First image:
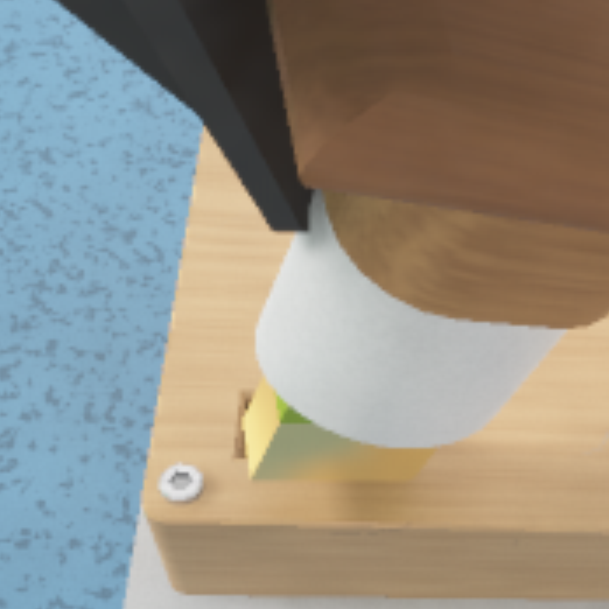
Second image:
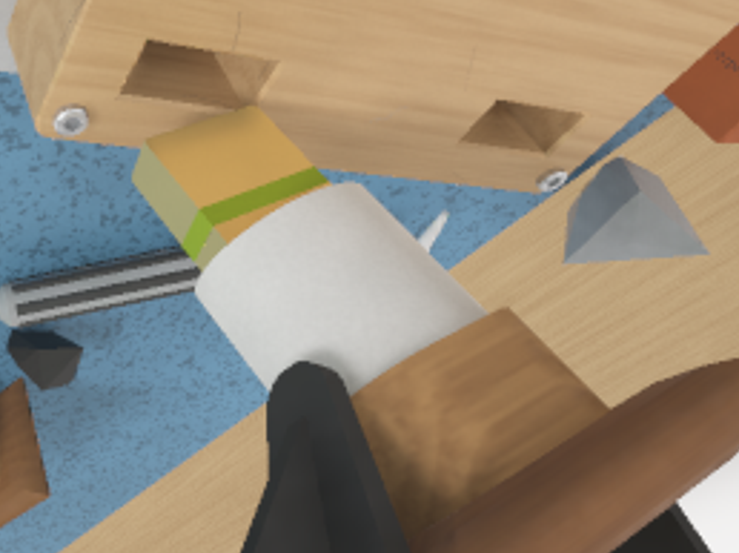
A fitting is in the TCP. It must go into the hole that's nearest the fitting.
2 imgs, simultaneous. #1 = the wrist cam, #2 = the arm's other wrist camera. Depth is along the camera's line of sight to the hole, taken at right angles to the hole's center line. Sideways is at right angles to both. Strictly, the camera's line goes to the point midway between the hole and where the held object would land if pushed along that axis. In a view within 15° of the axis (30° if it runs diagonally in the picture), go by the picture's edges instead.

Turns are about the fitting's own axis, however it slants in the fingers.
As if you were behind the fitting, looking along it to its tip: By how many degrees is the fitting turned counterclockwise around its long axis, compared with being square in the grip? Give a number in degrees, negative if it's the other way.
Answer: 18.5
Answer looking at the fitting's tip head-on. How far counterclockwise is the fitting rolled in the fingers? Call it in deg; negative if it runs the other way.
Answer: -18.5
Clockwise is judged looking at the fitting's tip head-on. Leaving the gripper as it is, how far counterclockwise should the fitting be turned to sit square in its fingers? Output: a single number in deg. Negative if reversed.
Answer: 18.5
